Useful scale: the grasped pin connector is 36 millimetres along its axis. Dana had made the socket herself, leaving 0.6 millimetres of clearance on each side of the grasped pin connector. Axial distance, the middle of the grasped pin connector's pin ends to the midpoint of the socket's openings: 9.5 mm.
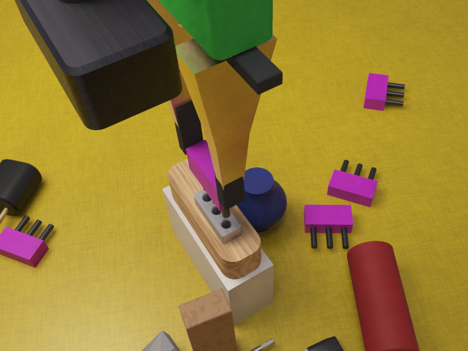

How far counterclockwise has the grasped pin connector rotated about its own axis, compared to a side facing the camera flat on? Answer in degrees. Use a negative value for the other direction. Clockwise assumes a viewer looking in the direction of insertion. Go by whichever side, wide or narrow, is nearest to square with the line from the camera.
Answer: +23
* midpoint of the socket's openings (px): (216, 210)
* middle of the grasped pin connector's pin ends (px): (216, 201)
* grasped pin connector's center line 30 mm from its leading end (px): (211, 170)
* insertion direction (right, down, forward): [0.05, 0.62, 0.79]
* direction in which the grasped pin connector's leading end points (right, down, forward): [0.06, 0.62, 0.78]
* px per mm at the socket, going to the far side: 1.3
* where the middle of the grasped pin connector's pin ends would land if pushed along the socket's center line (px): (217, 210)
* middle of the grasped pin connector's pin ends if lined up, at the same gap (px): (215, 201)
